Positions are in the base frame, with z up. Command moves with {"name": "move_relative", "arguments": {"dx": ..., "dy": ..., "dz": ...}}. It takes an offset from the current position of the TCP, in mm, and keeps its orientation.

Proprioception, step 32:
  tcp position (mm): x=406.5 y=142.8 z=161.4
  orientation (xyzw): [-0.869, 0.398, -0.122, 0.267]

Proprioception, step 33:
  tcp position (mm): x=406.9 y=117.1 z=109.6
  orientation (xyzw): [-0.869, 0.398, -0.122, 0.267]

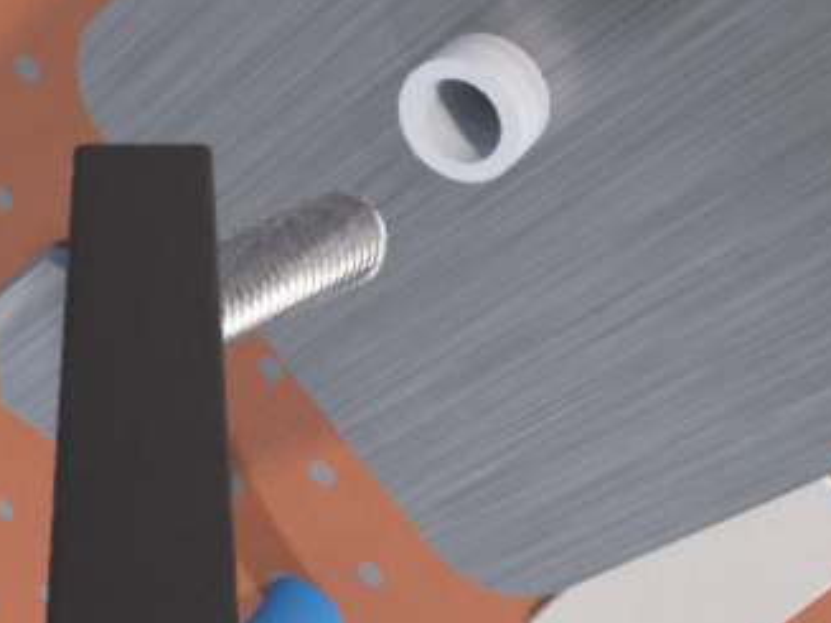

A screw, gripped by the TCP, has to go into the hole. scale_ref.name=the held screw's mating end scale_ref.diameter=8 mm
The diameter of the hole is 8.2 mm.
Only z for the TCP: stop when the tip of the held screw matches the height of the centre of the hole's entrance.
{"name": "move_relative", "arguments": {"dx": 0.0, "dy": 0.0, "dz": -21.0}}
